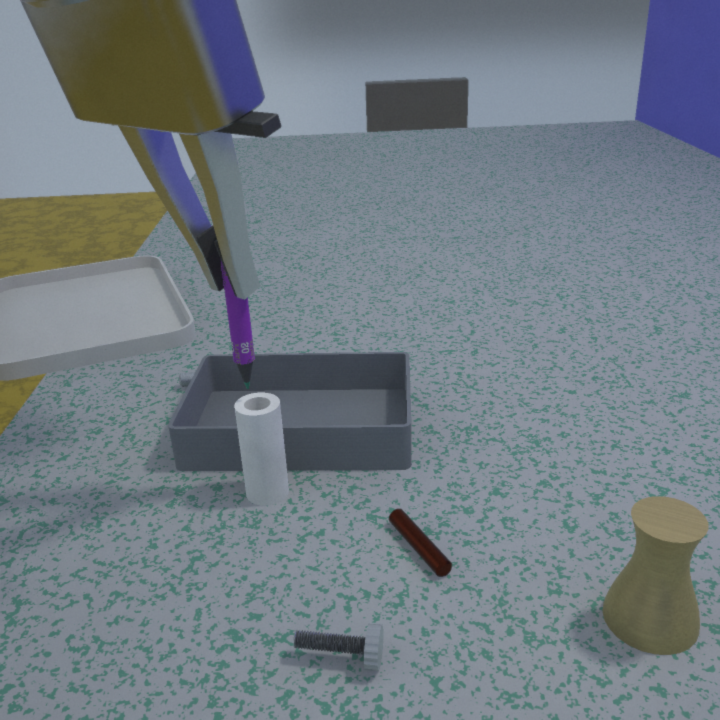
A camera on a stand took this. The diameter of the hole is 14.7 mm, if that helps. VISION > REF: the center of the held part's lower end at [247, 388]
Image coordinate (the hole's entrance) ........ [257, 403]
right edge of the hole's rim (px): [270, 402]
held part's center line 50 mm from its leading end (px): [237, 304]
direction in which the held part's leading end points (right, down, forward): [0.04, 0.89, 0.46]
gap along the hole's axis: 7.6 mm
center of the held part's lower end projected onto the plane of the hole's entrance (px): [249, 400]
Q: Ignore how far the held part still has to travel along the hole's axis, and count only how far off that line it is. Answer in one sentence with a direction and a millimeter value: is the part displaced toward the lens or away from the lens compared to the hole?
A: It is displaced 4.8 mm away from the lens.
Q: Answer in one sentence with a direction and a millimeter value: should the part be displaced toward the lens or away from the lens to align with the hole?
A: It should be displaced 4.8 mm toward the lens.
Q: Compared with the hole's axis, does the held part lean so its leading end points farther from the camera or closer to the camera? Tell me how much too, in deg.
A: 0 degrees
